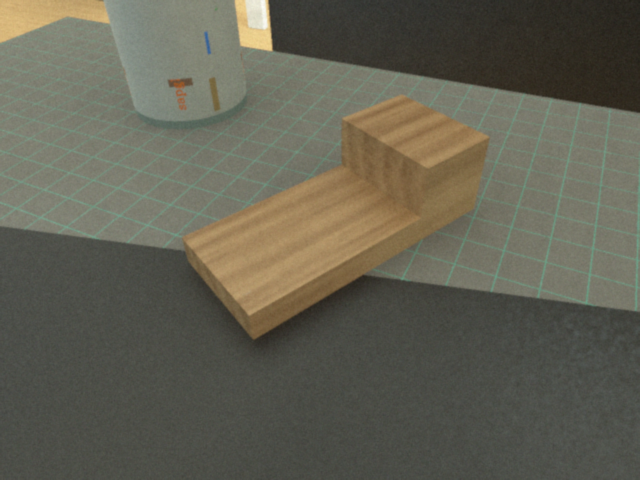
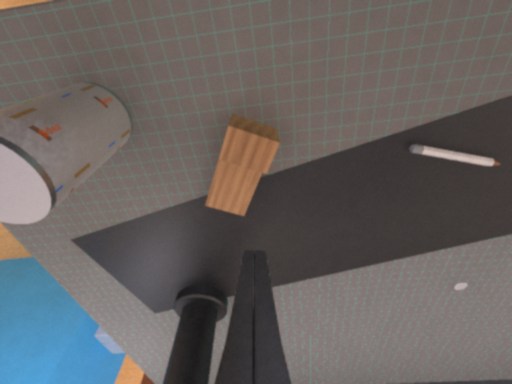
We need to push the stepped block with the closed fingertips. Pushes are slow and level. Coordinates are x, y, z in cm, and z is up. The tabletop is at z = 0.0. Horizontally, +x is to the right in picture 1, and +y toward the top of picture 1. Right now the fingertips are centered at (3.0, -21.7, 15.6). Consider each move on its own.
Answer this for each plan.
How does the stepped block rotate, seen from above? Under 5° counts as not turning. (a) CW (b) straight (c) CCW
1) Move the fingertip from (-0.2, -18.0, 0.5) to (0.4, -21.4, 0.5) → b
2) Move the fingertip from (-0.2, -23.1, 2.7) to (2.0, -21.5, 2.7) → b
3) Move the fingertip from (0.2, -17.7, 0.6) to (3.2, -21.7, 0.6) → a
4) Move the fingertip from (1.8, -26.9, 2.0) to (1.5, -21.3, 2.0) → c
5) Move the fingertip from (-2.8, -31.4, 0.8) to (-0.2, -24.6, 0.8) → a
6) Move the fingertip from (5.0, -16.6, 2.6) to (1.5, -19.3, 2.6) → c
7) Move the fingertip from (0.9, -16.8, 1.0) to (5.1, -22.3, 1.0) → a
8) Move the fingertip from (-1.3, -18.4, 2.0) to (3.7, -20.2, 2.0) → a
